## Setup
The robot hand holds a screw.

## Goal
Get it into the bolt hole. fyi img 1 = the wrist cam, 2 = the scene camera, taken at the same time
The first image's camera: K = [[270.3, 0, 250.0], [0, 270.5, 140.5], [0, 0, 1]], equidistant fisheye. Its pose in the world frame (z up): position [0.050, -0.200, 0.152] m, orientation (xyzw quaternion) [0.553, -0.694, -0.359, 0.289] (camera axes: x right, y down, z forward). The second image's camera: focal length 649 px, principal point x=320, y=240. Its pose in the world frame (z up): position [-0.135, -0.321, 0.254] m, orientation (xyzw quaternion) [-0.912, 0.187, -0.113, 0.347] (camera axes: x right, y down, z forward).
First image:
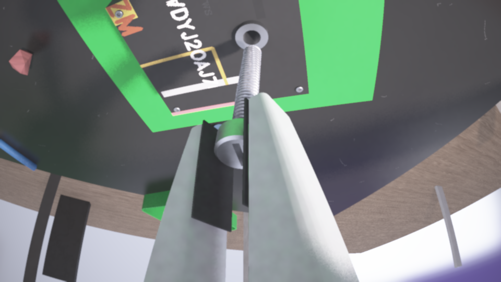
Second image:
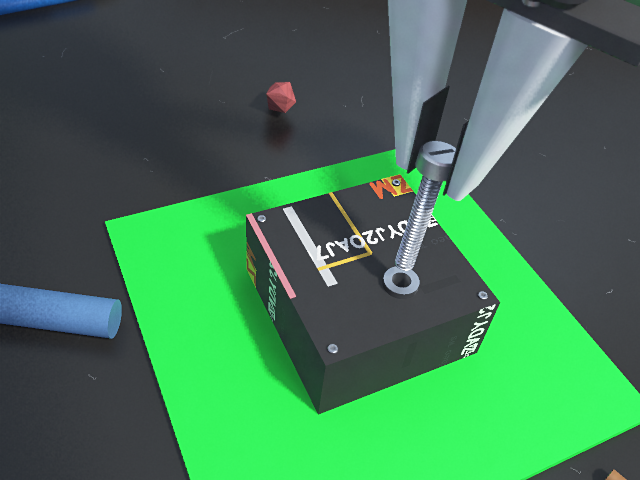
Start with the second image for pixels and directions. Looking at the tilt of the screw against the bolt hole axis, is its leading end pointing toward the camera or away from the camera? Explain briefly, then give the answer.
Leading end at x=403, y=264
50 mm back along its center line: x=437, y=165
If it were straight, that would be at x=428, y=172
The difference has a component of 9.7 px away from the camera
At about 1.81 px/mm, that's 9.7 / 1.81 = 5.4 mm
Its tail end leans asin(5.4 / 50) = 6° that way, so its leading end points toward the camera
So: toward

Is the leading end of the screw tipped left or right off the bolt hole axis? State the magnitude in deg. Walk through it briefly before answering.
Leading end at x=403, y=264
50 mm back along its center line: x=437, y=165
If it were straight, that would be at x=428, y=172
The difference has a component of 7.1 px right
At about 2.86 px/mm, that's 7.1 / 2.86 = 2.5 mm
Its tail end leans asin(2.5 / 50) = 3° that way, so its leading end points left
So: left, 3 deg
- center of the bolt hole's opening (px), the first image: x=251, y=37
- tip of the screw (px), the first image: x=252, y=52
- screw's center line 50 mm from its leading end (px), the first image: x=241, y=140
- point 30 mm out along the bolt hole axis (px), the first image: x=252, y=80
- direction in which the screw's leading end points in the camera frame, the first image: [0.07, -0.76, 0.65]
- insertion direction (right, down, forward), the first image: [0.00, -0.82, 0.57]
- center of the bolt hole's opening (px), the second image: x=401, y=279
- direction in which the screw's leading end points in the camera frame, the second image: [-0.15, 0.73, 0.66]
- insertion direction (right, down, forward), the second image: [-0.08, 0.68, 0.73]
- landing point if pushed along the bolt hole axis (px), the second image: x=399, y=280
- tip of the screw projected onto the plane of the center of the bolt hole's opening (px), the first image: x=252, y=39
